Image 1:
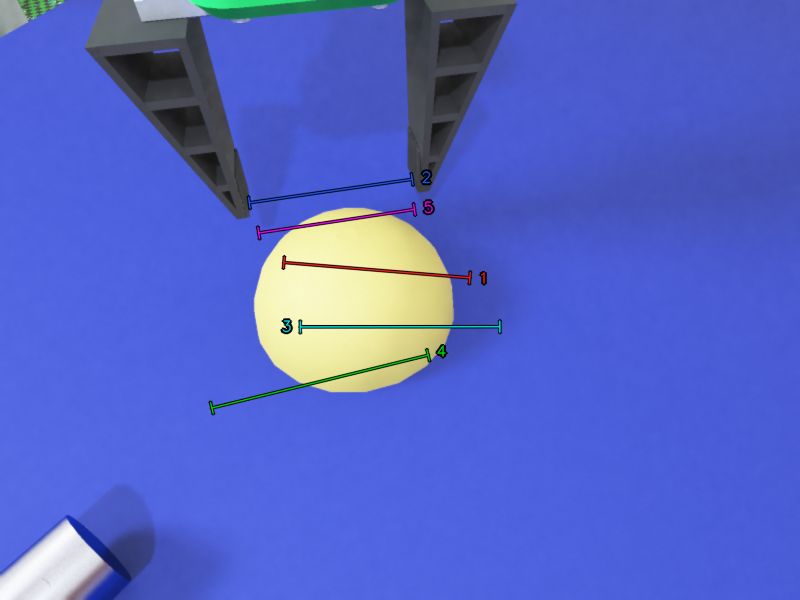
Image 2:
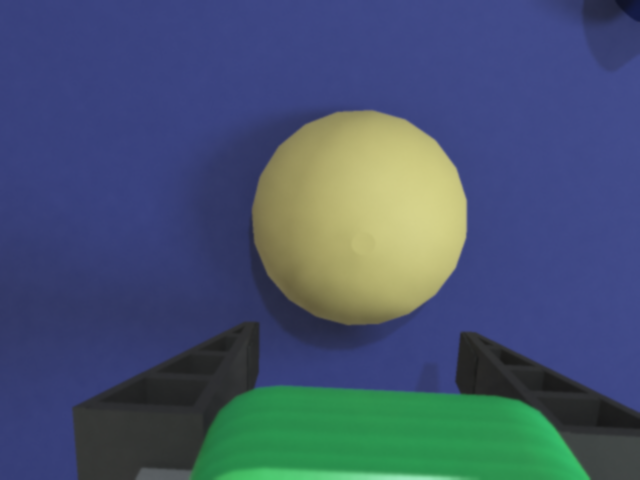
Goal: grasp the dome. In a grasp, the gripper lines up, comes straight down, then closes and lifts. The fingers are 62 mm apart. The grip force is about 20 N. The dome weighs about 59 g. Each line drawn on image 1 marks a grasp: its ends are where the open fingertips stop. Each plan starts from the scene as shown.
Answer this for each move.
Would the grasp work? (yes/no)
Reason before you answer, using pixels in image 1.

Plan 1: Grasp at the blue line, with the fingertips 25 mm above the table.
Open fingertips: (249, 202) and (412, 179)
Way in: clear.
Between the pads: nothing. They close 3 mm to the side of it.
Answer: no

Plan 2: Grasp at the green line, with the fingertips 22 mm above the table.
Open fingertips: (211, 407) and (428, 355)
Way in: clear.
Between the pads: nothing. They close 5 mm to the side of it.
Answer: no
